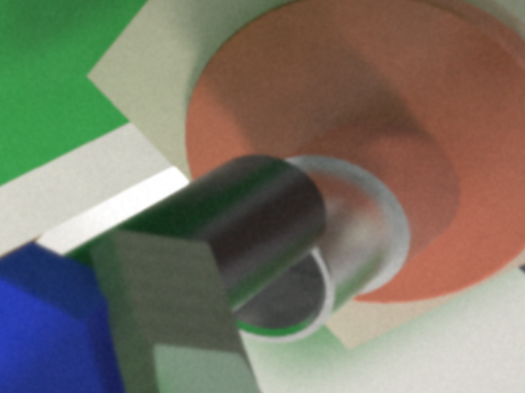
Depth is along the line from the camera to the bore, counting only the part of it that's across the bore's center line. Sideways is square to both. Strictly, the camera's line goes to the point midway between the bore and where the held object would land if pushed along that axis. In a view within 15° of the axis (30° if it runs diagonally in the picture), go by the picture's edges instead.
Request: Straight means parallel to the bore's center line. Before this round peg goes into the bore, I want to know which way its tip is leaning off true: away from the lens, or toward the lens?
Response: Away from the lens
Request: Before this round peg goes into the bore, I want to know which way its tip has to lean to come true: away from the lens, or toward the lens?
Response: Toward the lens
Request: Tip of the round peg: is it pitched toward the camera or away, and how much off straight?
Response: Away, 3°
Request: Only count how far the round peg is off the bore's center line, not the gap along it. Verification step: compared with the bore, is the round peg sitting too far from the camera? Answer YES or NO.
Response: NO
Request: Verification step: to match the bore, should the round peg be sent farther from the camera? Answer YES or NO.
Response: YES
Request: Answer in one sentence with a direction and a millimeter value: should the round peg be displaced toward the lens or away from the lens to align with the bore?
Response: It should be displaced 18.2 mm away from the lens.
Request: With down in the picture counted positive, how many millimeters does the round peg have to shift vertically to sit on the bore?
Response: 9.6 mm
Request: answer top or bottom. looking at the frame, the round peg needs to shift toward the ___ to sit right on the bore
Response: bottom
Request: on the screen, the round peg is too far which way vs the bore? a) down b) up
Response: b
